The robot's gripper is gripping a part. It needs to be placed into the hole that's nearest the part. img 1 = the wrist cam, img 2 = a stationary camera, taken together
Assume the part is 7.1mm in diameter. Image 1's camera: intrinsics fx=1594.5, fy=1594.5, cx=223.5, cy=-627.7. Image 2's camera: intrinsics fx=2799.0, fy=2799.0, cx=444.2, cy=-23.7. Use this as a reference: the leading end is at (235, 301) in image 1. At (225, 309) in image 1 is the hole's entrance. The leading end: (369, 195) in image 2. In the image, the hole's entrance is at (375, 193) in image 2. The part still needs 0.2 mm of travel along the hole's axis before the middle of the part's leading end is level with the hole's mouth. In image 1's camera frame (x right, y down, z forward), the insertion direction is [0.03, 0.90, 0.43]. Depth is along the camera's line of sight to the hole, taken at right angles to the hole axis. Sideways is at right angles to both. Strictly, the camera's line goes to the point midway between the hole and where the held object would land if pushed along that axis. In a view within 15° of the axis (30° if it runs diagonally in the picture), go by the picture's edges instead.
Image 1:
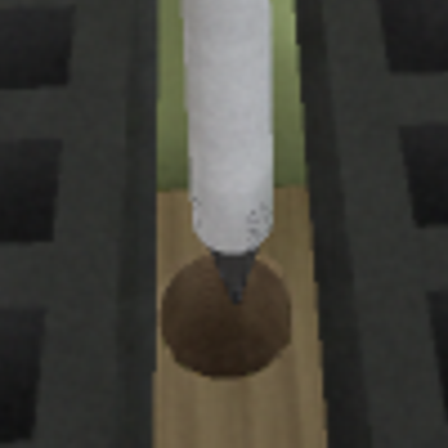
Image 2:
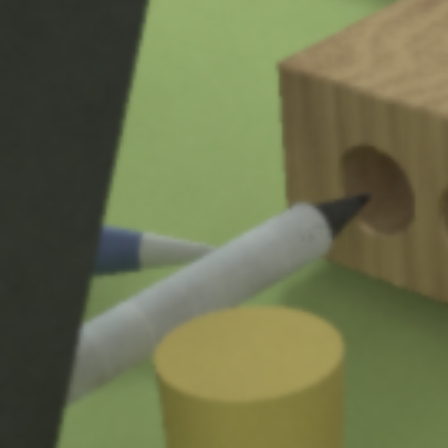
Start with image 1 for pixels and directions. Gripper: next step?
It's lined up and straight, so push it straight in.
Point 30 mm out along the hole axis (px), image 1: (216, 68)
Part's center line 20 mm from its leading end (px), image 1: (230, 145)
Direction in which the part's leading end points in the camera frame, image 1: [0.02, 0.91, 0.42]
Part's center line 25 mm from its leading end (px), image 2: (232, 274)
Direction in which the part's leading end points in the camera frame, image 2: [0.63, -0.32, 0.71]
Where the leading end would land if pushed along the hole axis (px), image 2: (370, 195)
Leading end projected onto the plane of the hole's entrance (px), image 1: (235, 303)

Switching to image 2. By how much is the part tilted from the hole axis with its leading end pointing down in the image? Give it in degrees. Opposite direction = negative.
0
